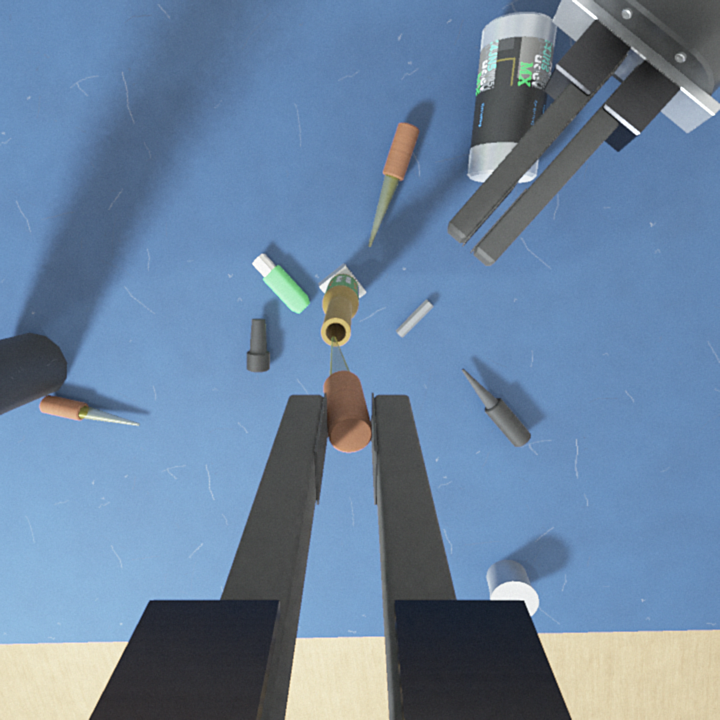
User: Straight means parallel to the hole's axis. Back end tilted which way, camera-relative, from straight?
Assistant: Away from the camera.
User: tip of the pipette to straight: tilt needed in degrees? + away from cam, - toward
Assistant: +3°
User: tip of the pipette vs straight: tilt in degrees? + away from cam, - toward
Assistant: -3°
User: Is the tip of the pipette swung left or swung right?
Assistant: It's swung left.
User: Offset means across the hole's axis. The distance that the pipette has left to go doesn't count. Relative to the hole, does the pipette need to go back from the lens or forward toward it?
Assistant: Back from the lens, 2.2 mm.
